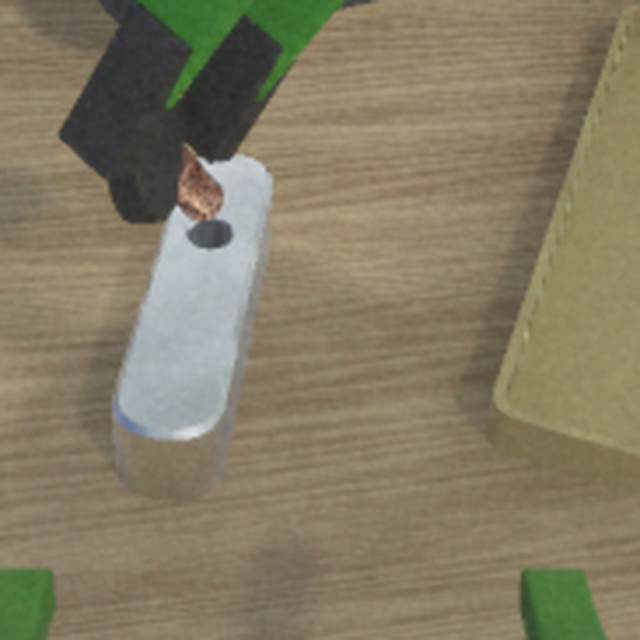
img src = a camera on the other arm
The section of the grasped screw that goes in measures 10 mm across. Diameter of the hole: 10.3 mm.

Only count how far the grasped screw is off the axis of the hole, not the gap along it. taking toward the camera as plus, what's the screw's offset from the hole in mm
+5.9 mm
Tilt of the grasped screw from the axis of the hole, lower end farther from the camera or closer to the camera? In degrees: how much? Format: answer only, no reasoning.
farther, 28°
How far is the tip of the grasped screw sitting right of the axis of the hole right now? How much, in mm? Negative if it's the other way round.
-1.5
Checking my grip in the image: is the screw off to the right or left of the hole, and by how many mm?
Left, 1.5 mm
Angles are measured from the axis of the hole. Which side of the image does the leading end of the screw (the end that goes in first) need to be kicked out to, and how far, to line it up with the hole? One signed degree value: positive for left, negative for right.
20°
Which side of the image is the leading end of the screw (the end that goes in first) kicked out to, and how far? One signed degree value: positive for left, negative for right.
-20°
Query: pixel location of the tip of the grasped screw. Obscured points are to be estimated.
[203, 200]
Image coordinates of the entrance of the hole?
[210, 233]
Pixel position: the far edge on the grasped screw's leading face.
[199, 180]
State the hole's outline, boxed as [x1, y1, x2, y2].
[187, 218, 233, 248]
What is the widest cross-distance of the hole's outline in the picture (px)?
46 px
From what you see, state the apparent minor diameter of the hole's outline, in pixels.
30 px
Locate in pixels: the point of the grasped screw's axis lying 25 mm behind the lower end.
[159, 155]
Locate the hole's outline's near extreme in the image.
[210, 248]
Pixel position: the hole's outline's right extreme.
[233, 232]
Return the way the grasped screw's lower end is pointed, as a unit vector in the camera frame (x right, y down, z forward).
[0.27, 0.35, 0.90]
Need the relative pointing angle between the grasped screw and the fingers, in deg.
63°
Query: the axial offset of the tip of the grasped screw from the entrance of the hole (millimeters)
14.5 mm
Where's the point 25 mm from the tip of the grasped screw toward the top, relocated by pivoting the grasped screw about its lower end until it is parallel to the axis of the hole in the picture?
[202, 104]
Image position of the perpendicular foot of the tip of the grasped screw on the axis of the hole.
[210, 182]
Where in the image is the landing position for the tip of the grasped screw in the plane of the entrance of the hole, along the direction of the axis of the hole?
[203, 250]
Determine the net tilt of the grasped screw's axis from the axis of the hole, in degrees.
34°
